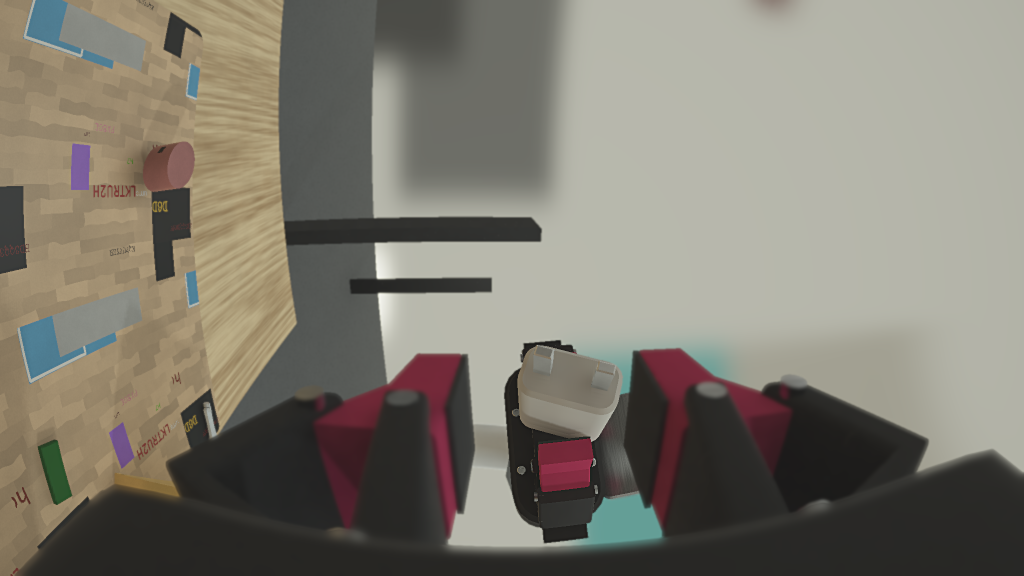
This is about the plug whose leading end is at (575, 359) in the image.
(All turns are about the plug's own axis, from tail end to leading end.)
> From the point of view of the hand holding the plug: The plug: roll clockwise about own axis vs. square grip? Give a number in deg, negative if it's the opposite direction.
-22
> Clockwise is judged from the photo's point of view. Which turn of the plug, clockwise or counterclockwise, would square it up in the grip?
Counterclockwise
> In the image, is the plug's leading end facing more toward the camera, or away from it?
Toward
